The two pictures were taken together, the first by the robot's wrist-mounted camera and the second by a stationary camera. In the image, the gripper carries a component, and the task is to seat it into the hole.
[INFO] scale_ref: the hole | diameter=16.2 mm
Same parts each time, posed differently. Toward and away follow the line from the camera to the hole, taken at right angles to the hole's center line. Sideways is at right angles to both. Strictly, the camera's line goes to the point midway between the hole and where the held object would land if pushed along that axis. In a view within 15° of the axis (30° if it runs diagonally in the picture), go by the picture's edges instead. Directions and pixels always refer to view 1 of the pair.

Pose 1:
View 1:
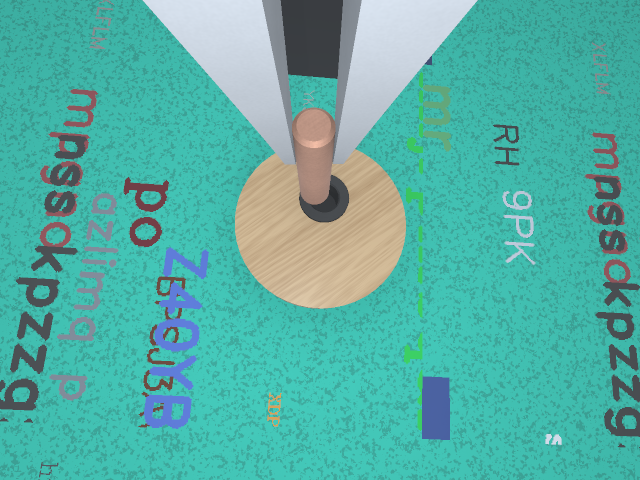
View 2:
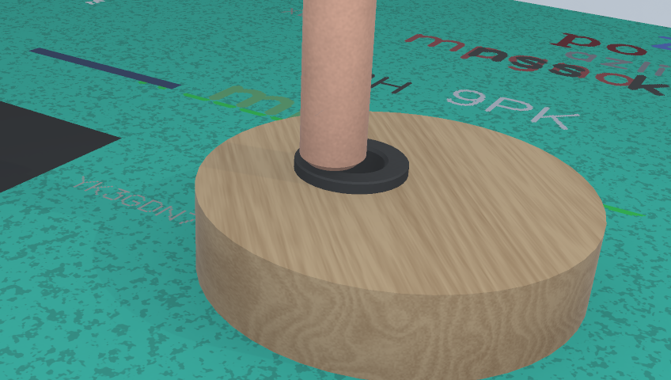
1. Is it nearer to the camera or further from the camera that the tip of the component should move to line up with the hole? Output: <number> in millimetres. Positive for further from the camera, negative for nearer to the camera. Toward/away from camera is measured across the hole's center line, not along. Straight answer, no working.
-1.6

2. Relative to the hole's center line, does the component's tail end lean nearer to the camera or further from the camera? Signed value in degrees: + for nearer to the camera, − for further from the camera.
+1
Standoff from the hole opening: 1.1 mm

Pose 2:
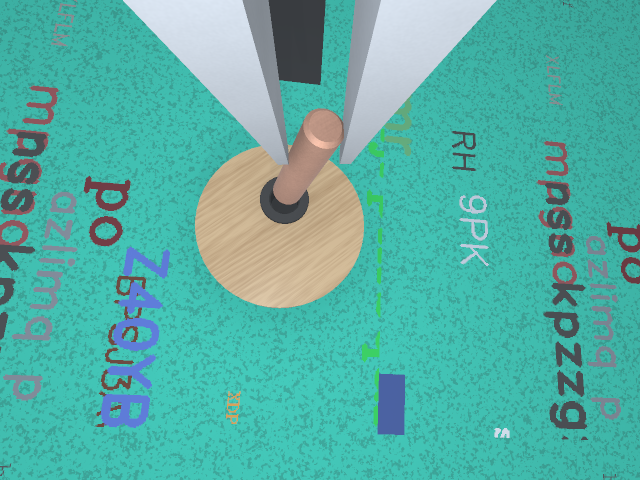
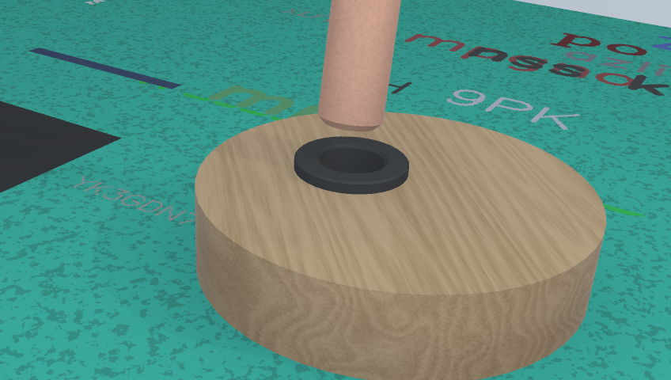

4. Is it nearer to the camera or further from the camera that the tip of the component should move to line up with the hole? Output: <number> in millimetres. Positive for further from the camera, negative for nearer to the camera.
-1.8

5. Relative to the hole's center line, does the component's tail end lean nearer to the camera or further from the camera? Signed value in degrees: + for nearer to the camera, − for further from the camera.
-1
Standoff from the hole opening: 7.8 mm

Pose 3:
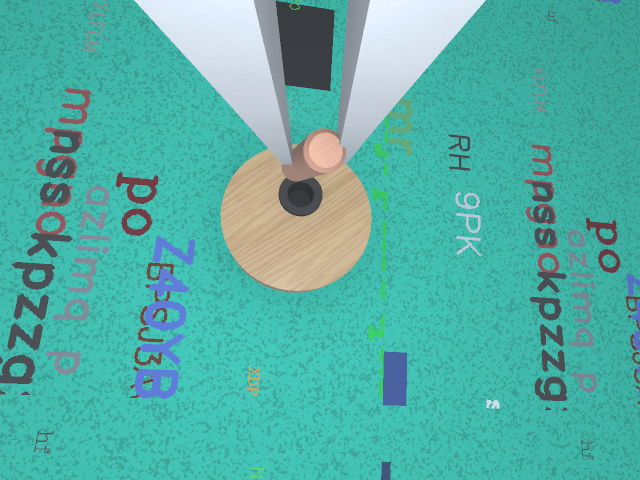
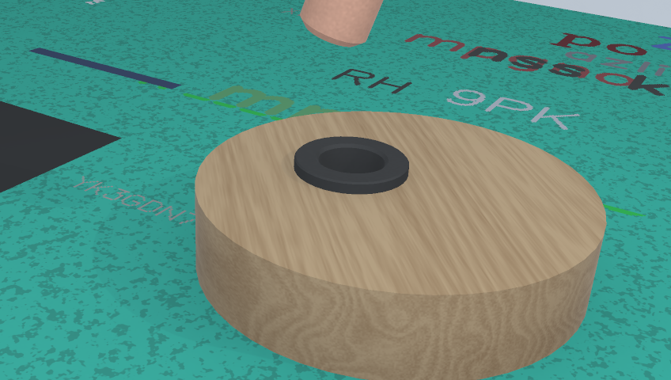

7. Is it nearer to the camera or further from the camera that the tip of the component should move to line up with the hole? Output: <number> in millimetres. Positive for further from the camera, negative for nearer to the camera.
-3.7

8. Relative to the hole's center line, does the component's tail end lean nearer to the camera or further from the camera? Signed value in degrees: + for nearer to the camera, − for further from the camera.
+16
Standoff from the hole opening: 31.2 mm

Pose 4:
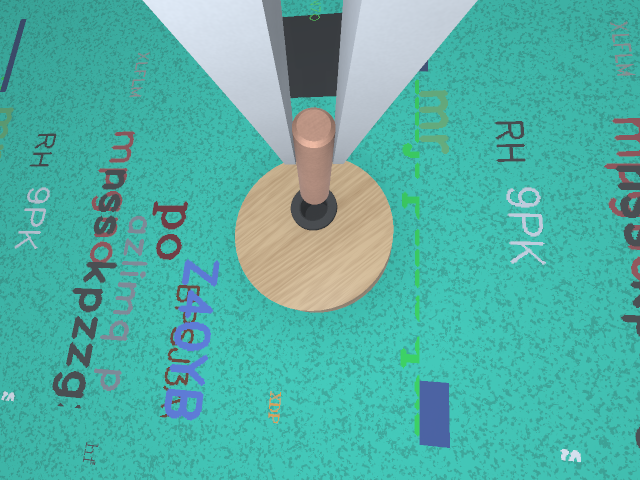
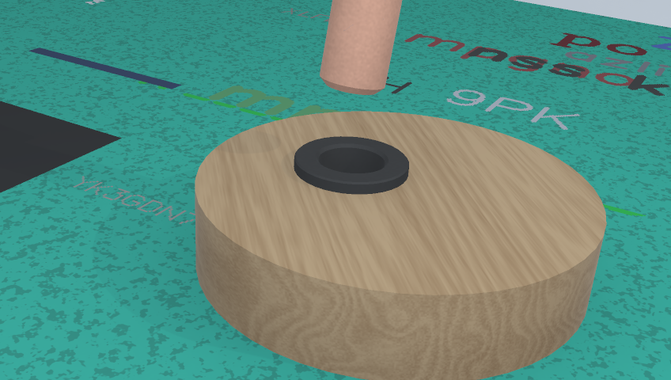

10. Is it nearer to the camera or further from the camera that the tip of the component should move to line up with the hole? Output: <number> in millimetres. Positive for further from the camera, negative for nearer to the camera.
-1.3

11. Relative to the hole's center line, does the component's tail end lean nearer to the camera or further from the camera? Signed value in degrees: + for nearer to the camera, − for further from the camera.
+7
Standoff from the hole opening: 16.2 mm

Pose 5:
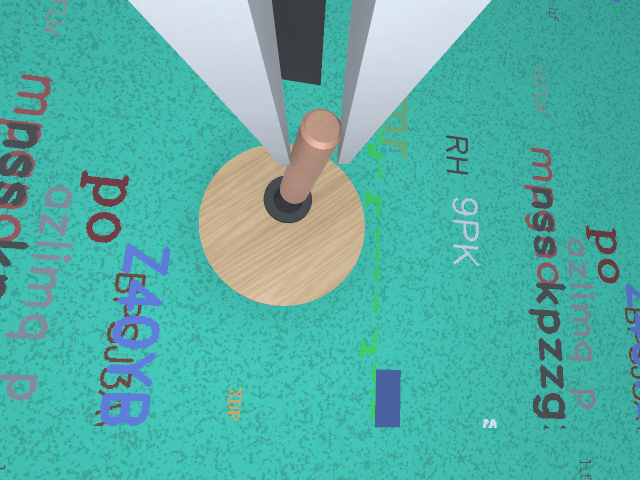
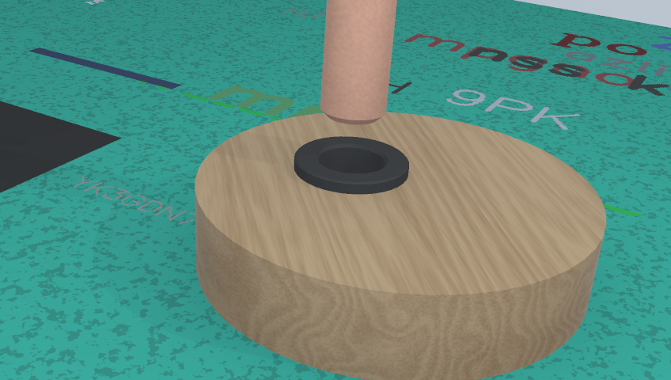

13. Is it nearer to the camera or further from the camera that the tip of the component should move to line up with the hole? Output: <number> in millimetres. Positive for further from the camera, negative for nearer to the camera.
-2.1

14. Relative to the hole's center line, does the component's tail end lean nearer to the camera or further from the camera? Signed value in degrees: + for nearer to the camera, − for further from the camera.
-1
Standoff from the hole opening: 9.9 mm
